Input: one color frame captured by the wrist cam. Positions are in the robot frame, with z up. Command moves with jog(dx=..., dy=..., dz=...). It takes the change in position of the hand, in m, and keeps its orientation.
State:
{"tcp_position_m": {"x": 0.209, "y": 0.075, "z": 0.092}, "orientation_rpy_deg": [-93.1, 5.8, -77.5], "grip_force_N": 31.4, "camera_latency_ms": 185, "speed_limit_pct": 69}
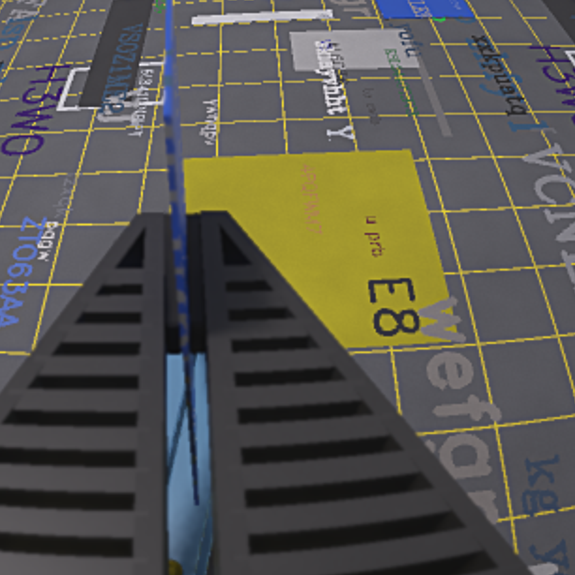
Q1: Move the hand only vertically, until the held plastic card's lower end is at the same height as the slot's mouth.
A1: jog(dx=0.000, dy=0.000, dz=-0.011)

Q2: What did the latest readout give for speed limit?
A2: 69%

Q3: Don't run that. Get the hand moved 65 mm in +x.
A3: jog(dx=0.065, dy=0.000, dz=0.000)
